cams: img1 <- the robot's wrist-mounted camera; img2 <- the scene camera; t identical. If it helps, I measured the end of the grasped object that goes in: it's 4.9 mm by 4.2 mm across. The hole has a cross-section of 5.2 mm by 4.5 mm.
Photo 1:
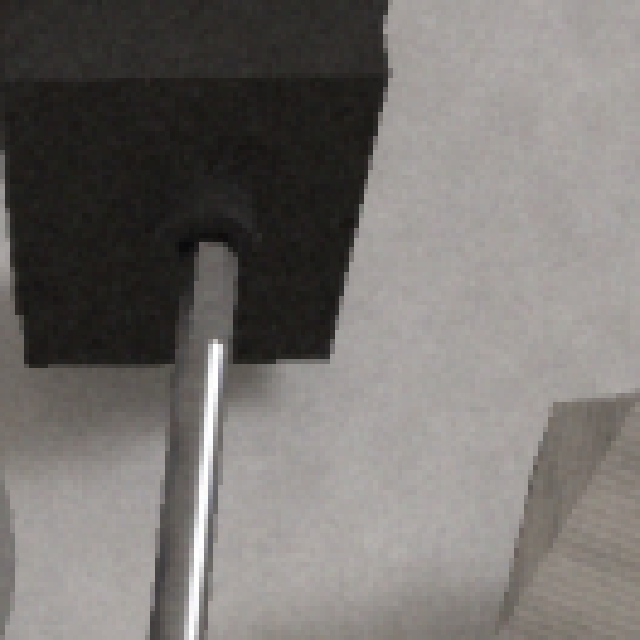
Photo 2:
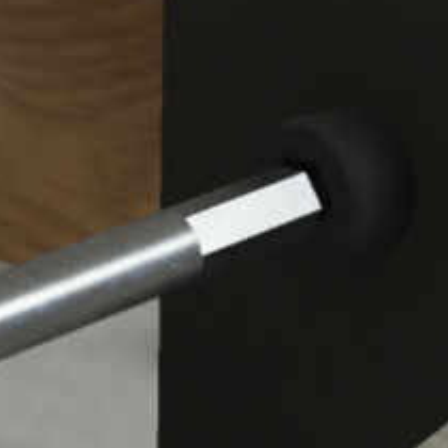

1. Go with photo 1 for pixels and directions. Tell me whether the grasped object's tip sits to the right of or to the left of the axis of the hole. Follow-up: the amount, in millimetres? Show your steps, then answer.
Tip at [211, 253], hole at [204, 248]
Gap along the axis ≈ 0.6 mm
Pushed straight in, it lands at [211, 248]
Its miss has a component of 6.3 px to the right
Scale that way ≈ 11.06 px/mm
Offset = 6.3 / 11.06 = 0.6 mm
=> right, 0.6 mm
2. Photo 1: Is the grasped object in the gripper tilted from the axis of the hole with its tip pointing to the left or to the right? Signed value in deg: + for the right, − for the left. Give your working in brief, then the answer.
Tip at [211, 253]
30 mm back along its center line: [184, 565]
If it were straight, that would be at [232, 542]
The difference has a component of 50.9 px to the left
At about 11.96 px/mm, that's 50.9 / 11.96 = 4.3 mm
Its back end leans asin(4.3 / 30) = 8° that way, so its tip points to the right
=> +8
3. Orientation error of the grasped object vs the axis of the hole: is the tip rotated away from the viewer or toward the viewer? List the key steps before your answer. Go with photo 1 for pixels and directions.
If it were straight, the grasped object would be seen about 51° from end-on
It's seen about 60° from end-on
Its back end leans 60 - 51 = 9° away from the viewer, so its tip points toward the viewer
=> toward
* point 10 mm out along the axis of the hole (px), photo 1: [211, 339]
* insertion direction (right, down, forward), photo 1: [-0.04, -0.90, 0.43]
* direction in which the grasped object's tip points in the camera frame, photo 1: [0.09, -0.96, 0.28]
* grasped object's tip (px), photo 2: [298, 199]
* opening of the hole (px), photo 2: [297, 197]
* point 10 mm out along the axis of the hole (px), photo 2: [189, 222]
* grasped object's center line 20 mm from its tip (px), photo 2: [47, 297]
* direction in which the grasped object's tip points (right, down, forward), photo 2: [0.74, -0.33, 0.58]
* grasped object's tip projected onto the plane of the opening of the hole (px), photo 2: [304, 198]
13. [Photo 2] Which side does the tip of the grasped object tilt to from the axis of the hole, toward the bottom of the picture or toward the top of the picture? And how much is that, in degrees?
up, 6°
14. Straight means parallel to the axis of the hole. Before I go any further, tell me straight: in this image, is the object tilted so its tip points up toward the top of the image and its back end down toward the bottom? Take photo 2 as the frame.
Yes
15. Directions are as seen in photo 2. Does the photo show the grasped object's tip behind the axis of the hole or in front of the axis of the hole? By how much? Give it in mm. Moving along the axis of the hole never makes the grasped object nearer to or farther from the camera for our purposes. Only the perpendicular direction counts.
in front, 0.5 mm
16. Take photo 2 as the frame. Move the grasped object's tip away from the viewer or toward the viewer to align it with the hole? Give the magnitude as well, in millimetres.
away, 0.5 mm
